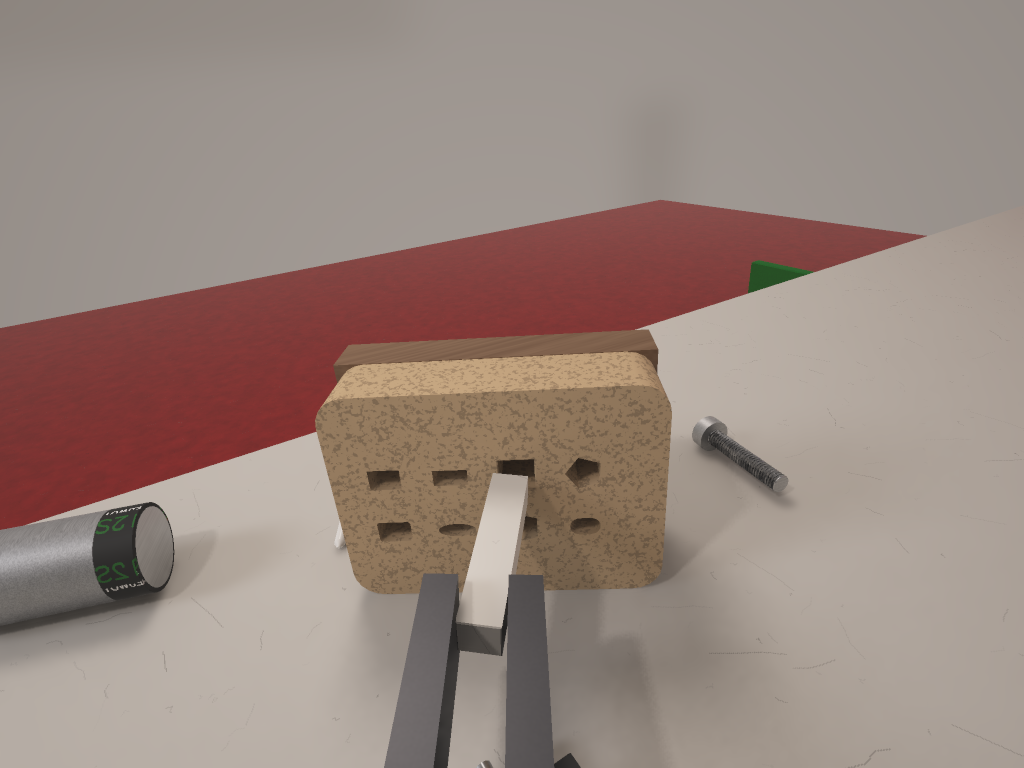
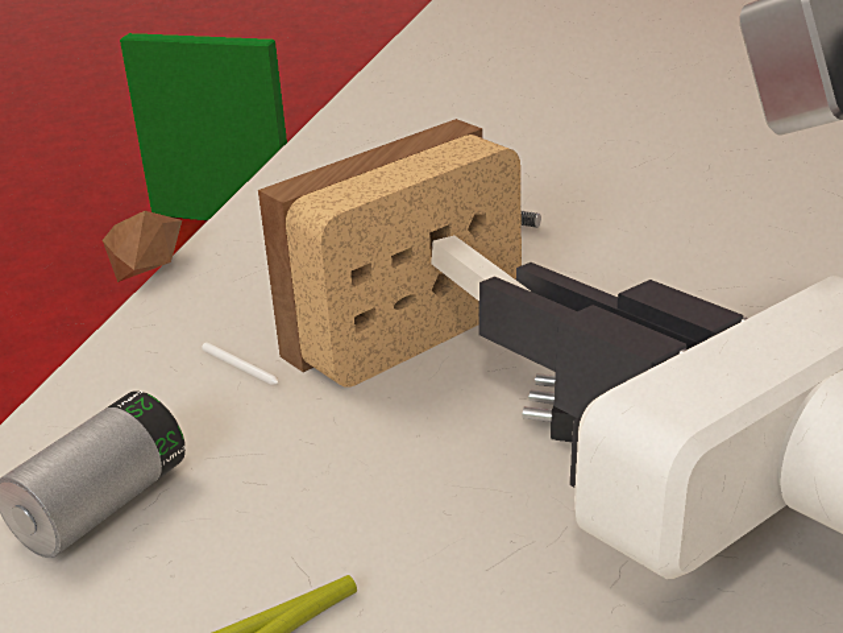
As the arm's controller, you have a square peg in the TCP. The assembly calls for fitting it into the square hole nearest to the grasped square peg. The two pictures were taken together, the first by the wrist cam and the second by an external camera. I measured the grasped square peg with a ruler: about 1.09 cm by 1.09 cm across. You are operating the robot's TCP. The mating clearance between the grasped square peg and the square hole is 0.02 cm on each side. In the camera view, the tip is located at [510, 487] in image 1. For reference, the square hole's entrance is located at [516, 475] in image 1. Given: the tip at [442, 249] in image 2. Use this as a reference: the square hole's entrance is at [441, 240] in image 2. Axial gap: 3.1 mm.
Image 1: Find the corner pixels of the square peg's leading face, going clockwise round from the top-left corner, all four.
[493, 472], [528, 475], [527, 501], [493, 498]
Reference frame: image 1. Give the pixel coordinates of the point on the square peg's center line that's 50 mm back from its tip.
[480, 630]
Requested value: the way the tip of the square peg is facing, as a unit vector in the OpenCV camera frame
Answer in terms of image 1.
[0.14, -0.53, 0.84]
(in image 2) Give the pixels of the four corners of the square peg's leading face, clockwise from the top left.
[432, 240], [454, 234], [451, 257], [430, 263]
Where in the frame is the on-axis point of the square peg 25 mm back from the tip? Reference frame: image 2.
[477, 275]
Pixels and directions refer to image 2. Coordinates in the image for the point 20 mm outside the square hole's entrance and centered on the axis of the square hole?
[472, 256]
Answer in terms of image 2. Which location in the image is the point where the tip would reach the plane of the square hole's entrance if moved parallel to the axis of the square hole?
[437, 246]
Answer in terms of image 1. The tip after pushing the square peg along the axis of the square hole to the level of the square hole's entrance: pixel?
[510, 481]
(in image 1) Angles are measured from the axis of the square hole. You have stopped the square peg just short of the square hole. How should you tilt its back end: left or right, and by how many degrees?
Right, 6°
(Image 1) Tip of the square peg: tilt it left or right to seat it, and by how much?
Left by 6°
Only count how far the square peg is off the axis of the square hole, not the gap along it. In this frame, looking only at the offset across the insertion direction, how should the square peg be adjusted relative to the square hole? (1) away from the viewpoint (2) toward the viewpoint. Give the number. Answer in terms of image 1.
2
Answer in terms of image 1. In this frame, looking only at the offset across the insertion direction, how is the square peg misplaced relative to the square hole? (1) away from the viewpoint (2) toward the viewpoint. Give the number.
1
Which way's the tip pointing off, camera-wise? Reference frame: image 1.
Toward the camera.
